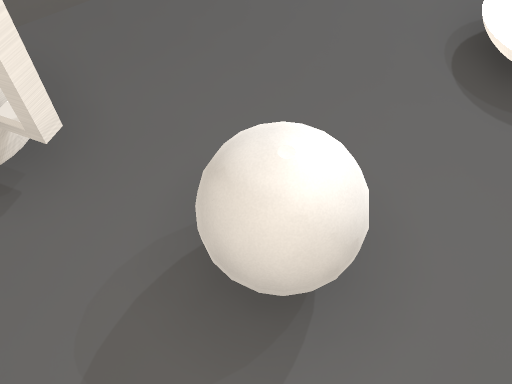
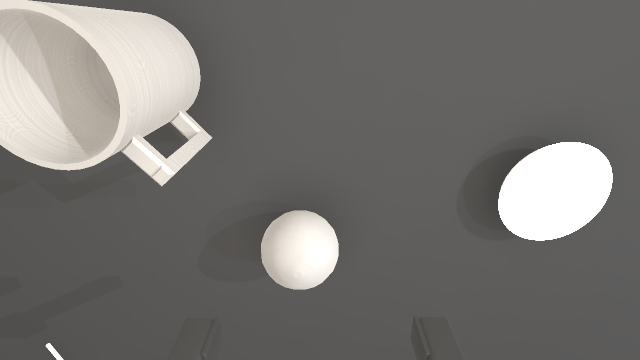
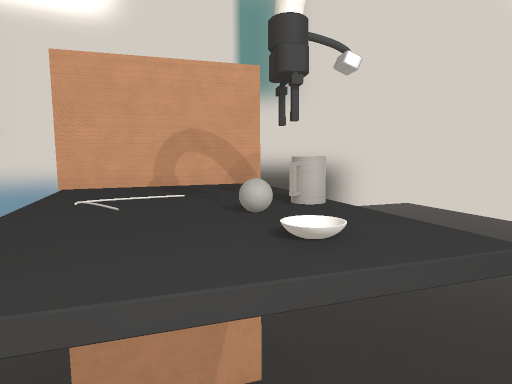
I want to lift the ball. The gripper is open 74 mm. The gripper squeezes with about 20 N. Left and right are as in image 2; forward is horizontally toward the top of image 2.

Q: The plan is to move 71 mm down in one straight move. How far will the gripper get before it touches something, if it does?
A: All the way

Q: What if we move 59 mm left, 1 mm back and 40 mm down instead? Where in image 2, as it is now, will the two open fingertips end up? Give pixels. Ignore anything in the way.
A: (124, 264) and (272, 263)

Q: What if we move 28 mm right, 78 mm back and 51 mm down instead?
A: (304, 353) and (422, 353)
